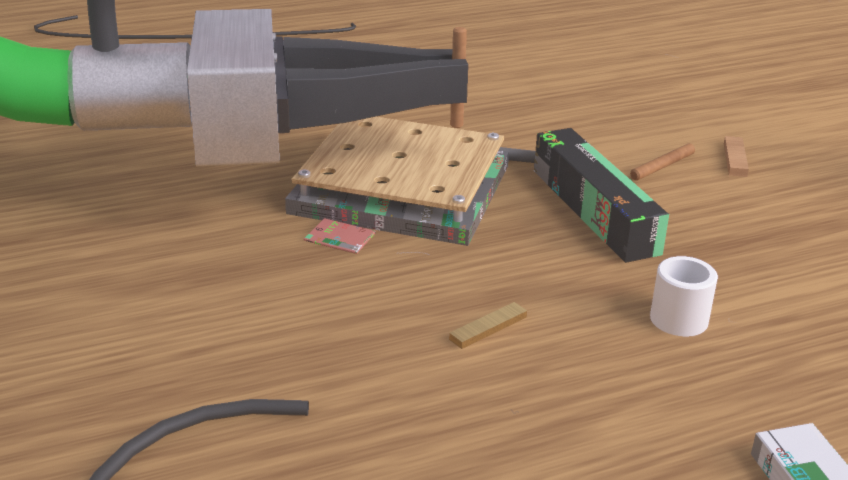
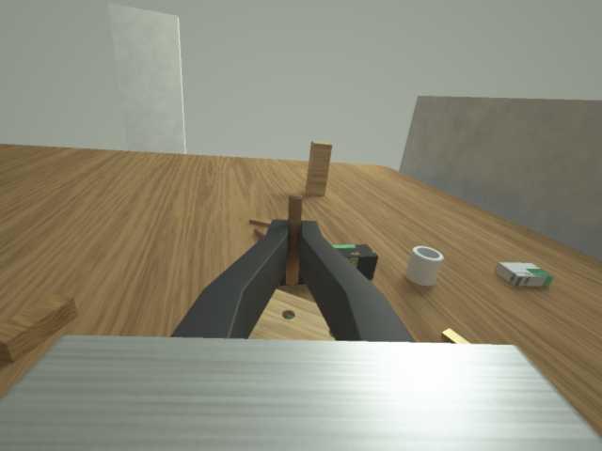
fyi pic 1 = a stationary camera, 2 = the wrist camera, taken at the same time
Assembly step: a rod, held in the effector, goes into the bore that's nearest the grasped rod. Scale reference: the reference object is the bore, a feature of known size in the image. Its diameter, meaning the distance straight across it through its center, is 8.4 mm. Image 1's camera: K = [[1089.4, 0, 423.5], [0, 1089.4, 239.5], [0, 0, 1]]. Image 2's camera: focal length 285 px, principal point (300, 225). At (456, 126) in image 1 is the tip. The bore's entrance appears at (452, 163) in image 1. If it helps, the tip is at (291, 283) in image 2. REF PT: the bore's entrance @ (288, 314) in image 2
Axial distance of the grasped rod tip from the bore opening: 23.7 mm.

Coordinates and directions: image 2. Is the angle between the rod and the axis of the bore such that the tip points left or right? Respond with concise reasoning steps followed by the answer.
Tip at (291, 283)
50 mm back along its center line: (295, 208)
If it were straight, that would be at (300, 209)
The difference has a component of 5.1 px left
At about 1.79 px/mm, that's 5.1 / 1.79 = 2.8 mm
Its tail end leans asin(2.8 / 50) = 3° that way, so its tip points right
Answer: Right
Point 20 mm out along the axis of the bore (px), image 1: (453, 132)
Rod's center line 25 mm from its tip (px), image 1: (458, 85)
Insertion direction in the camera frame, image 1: [-0.02, 0.85, 0.53]
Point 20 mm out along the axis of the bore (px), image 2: (291, 289)
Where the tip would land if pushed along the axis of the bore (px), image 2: (288, 312)
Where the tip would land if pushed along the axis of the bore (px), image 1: (455, 163)

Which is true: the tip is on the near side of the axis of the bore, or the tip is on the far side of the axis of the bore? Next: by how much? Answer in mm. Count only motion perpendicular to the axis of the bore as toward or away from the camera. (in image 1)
0.4 mm to the far side
